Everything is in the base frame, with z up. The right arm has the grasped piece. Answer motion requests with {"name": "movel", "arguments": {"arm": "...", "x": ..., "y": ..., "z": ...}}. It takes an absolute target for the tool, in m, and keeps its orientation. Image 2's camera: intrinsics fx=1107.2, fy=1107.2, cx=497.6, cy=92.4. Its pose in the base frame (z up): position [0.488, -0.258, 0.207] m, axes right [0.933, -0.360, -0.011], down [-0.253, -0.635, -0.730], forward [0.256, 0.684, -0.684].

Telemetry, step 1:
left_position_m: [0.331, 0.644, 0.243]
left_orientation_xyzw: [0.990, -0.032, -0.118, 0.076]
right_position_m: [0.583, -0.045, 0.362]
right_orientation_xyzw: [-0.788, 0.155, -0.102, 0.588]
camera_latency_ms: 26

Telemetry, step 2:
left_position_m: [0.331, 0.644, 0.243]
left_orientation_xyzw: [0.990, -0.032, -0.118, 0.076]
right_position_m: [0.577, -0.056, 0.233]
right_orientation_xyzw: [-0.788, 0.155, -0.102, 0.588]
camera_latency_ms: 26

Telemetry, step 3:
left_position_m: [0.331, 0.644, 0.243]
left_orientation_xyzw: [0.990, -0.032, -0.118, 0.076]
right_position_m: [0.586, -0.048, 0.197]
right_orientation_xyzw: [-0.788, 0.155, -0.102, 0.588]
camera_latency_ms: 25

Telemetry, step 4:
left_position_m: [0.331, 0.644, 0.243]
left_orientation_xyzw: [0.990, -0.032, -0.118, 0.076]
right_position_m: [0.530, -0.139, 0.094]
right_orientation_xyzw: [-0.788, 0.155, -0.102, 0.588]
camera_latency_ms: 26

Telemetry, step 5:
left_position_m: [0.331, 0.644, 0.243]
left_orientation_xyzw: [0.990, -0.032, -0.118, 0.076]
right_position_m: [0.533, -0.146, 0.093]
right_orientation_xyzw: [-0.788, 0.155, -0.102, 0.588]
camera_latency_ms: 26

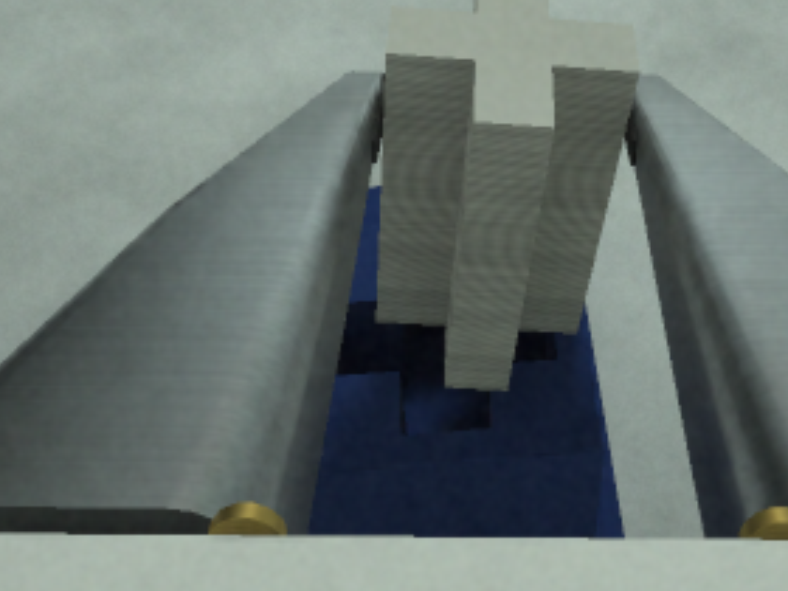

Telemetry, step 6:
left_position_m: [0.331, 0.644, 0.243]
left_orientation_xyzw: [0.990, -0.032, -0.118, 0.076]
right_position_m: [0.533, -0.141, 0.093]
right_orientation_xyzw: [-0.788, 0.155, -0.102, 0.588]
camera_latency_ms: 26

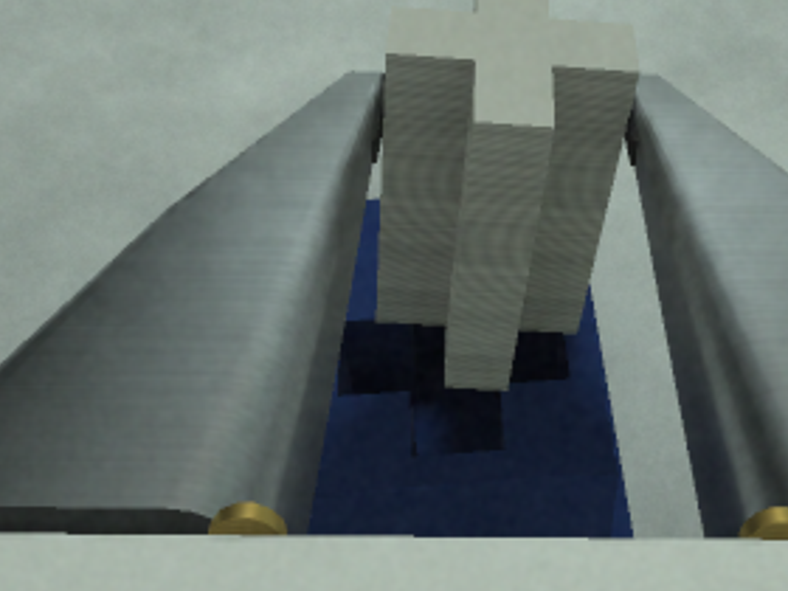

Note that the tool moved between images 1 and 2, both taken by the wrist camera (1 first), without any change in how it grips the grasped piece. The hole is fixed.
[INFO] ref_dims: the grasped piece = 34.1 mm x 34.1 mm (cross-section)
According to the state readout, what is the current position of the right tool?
[0.533, -0.141, 0.093]
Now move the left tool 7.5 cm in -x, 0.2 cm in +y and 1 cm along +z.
{"name": "movel", "arguments": {"arm": "left", "x": 0.256, "y": 0.646, "z": 0.253}}
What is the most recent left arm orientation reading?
[0.990, -0.032, -0.118, 0.076]
